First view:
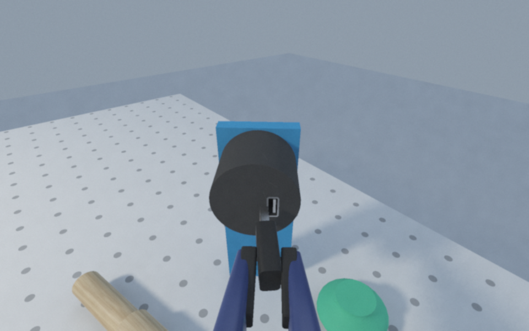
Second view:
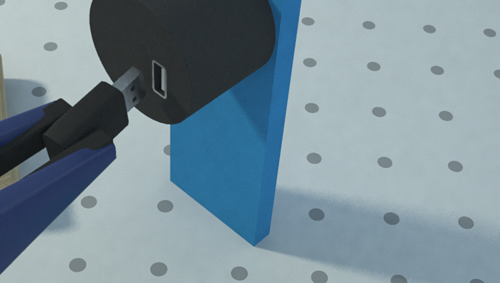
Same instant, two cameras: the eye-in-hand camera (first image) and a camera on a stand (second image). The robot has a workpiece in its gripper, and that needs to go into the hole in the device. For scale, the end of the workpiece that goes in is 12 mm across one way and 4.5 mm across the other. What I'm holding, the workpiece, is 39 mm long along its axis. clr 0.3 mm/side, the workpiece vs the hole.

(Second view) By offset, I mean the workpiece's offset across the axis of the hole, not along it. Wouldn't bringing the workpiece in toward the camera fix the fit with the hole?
Yes

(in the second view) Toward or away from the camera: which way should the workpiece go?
Toward the camera

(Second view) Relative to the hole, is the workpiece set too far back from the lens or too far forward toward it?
Too far back from the lens, 3.9 mm.

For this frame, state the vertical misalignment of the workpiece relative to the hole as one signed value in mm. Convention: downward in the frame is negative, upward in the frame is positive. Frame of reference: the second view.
+3.2 mm

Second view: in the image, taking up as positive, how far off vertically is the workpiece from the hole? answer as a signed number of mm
+3.2 mm

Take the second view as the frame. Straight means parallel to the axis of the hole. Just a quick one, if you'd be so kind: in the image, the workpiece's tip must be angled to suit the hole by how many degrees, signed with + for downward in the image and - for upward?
+9°
